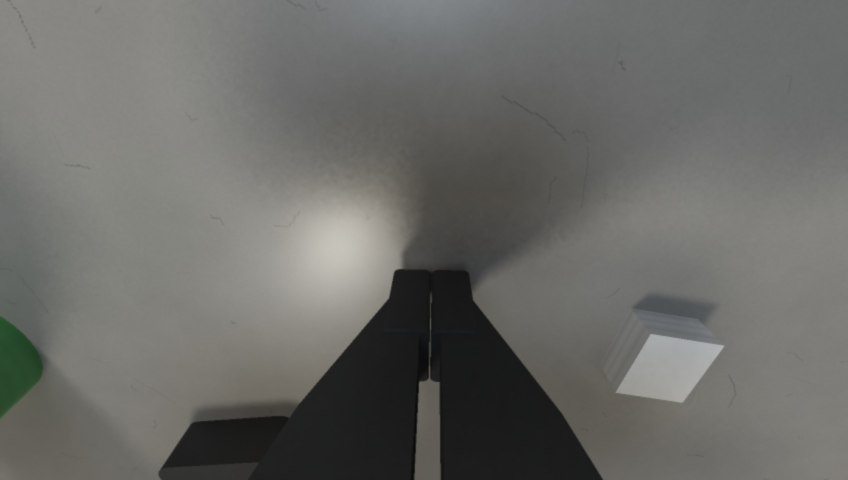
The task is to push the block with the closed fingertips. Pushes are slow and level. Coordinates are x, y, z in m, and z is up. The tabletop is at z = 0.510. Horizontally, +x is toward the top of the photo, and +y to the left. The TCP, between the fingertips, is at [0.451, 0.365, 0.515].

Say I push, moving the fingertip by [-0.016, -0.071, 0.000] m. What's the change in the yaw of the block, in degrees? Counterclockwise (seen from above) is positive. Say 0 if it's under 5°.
-38
